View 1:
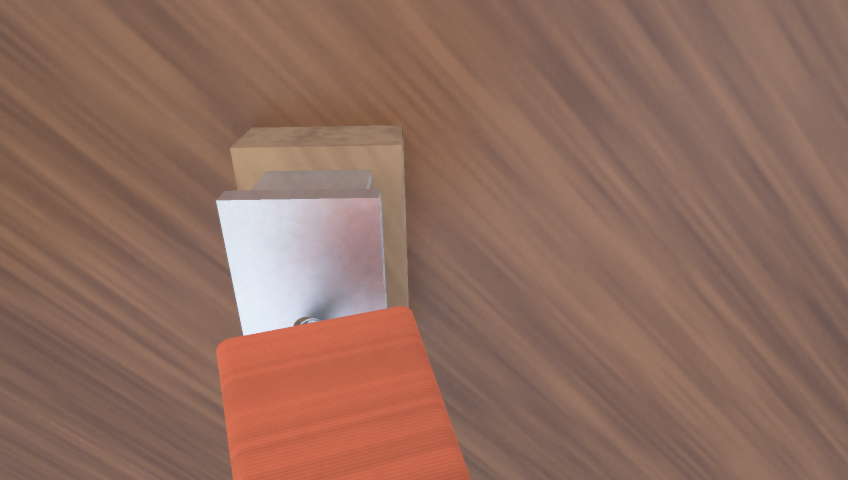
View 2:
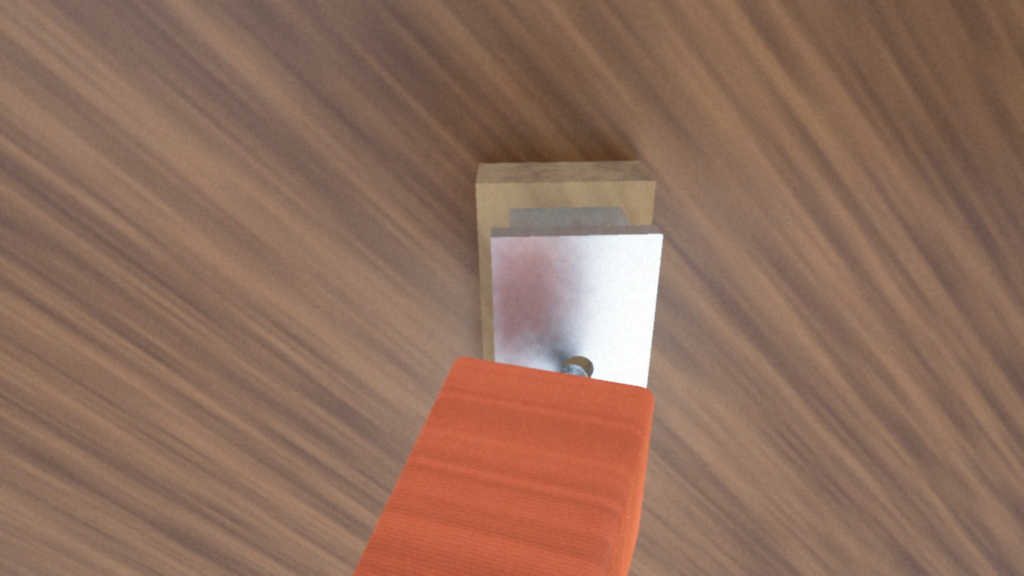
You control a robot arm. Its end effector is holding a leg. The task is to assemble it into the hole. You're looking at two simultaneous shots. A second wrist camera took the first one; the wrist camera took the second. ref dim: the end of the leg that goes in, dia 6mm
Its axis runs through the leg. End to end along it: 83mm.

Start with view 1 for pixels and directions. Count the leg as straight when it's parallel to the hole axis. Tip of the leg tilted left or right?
Left
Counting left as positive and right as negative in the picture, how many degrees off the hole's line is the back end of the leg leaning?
-16°
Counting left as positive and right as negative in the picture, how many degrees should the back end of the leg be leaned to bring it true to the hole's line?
16°
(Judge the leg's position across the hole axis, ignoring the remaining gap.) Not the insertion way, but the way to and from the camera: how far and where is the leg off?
1.1 mm too close to the camera
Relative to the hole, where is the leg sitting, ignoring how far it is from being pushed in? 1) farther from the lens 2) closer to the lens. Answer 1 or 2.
2
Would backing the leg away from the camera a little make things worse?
No
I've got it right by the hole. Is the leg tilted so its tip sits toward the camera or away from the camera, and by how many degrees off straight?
Tip away from the camera, 7°
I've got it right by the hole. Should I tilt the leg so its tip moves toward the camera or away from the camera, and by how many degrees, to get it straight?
Tip toward the camera, 7°
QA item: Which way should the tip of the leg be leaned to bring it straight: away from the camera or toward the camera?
The tip should be leaned 7° toward the camera.
